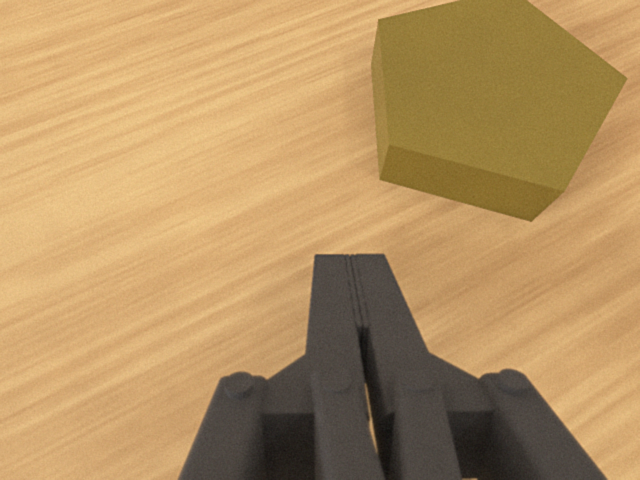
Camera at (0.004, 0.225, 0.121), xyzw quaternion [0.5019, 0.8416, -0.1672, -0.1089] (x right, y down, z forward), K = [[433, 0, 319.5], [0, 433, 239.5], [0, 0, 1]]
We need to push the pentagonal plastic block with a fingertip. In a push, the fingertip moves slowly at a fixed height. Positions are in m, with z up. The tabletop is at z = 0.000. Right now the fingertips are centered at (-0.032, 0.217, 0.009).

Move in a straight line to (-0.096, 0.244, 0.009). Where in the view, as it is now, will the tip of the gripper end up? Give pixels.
(519, 145)

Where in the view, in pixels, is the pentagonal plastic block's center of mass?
(481, 99)

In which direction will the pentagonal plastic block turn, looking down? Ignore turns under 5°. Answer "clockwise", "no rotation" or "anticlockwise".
anticlockwise
